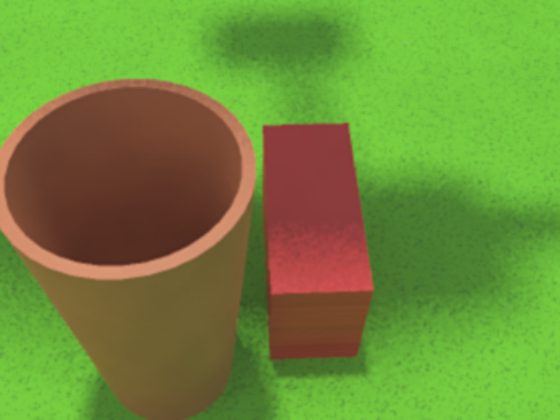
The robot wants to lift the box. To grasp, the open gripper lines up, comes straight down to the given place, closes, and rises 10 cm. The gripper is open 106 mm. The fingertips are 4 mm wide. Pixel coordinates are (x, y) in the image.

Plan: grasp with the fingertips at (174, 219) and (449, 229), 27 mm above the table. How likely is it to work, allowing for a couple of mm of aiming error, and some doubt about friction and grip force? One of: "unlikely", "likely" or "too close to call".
likely
